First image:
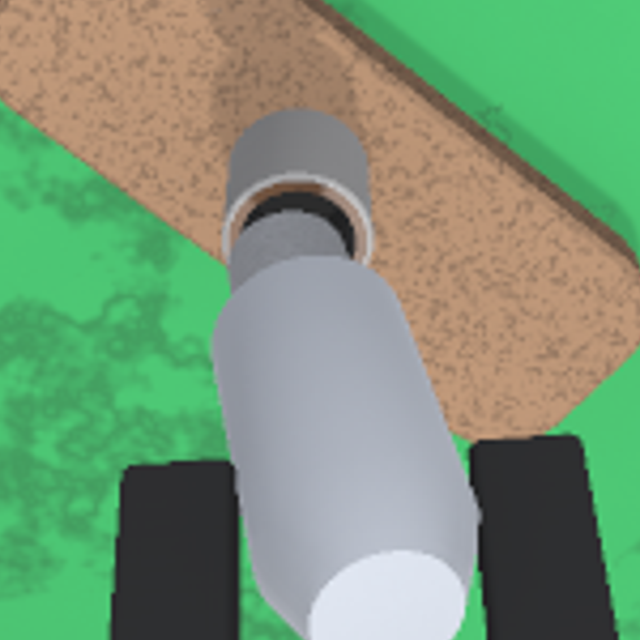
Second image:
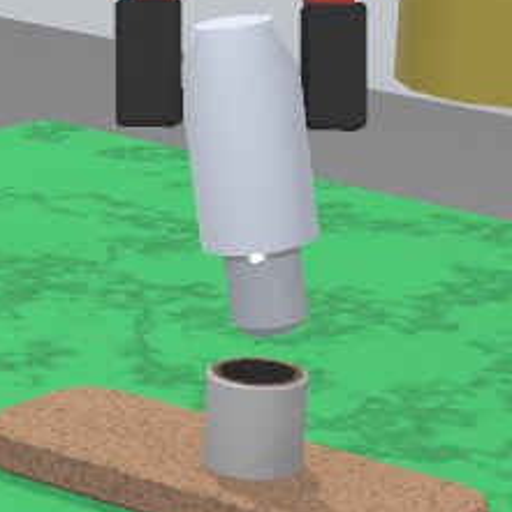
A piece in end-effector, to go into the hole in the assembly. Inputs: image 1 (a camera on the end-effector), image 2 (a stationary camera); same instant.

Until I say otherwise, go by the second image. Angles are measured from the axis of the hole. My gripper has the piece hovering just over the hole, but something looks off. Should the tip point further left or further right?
Further left.
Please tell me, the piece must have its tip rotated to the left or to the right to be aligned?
To the left.
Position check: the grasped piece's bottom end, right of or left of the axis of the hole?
right
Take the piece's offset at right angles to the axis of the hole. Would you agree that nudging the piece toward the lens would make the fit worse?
Yes
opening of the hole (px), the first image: [297, 242]
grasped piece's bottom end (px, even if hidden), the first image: [284, 253]
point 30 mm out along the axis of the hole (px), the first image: [295, 427]
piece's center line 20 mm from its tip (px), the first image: [320, 380]
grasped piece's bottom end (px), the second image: [271, 328]
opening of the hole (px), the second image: [257, 371]
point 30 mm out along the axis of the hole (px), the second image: [268, 183]
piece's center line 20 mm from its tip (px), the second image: [255, 201]
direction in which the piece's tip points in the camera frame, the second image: [0.11, 0.93, 0.34]
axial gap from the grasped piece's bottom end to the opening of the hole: 8.2 mm
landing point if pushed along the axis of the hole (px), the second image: [268, 379]
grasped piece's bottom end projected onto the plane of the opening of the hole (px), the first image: [285, 211]
